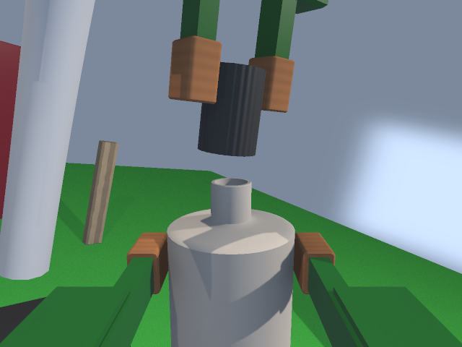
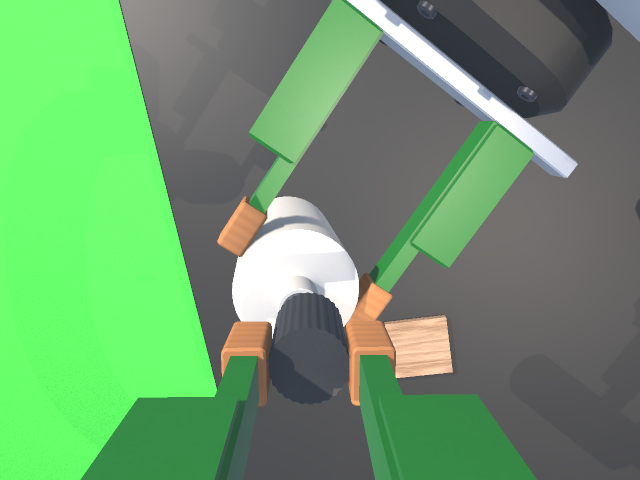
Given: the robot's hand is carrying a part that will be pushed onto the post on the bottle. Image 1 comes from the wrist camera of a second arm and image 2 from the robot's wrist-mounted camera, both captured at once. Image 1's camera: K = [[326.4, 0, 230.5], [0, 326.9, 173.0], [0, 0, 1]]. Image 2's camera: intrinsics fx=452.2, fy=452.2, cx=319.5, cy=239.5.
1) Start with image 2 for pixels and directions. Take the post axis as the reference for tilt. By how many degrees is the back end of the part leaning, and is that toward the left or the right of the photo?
4°, toward the left.
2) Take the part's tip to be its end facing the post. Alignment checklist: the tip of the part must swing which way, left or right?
left
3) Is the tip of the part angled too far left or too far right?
Too far right
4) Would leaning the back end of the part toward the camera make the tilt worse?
Yes
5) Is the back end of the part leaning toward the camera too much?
Yes
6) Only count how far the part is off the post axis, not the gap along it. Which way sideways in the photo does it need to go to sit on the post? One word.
left
